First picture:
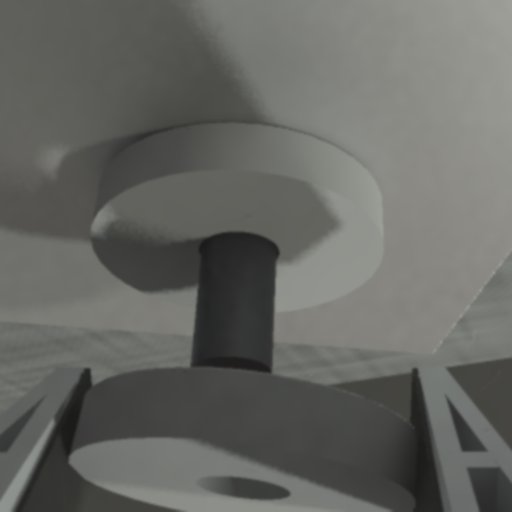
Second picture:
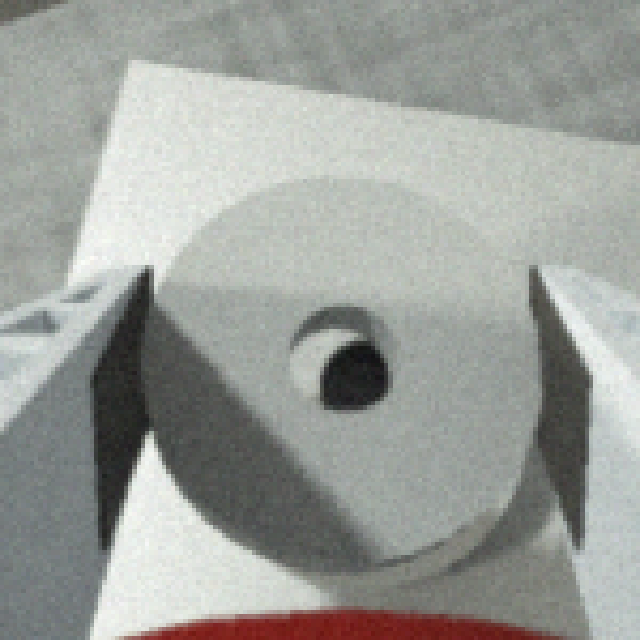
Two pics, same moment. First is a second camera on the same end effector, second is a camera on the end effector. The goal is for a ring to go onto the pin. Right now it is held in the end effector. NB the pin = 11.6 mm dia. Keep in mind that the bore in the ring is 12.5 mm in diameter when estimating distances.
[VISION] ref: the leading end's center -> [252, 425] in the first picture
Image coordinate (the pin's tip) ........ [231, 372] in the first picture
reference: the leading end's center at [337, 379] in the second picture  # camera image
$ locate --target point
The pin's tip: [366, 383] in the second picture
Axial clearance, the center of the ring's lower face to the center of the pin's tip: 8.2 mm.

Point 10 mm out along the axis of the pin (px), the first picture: [226, 442]
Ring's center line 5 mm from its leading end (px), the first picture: [247, 463]
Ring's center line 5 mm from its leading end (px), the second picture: [342, 366]
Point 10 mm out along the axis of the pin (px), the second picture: [368, 361]
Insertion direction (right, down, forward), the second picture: [0.00, 0.35, 0.94]
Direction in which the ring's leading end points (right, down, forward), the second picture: [-0.10, 0.38, 0.92]
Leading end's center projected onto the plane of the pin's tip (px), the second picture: [337, 397]
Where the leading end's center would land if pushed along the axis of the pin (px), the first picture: [255, 367]
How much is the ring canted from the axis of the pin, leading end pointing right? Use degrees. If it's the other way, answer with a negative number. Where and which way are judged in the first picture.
+6
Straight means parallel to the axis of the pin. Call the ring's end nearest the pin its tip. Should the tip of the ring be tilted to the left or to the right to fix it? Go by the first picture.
The tip should be tilted to the left.
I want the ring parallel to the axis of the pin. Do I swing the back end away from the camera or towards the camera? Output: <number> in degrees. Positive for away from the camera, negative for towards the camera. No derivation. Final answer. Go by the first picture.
-2
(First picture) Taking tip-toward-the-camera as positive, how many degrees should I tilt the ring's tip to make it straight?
-2 degrees
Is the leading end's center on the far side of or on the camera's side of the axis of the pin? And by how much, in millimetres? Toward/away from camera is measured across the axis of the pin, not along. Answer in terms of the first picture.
Camera's side, 2.1 mm
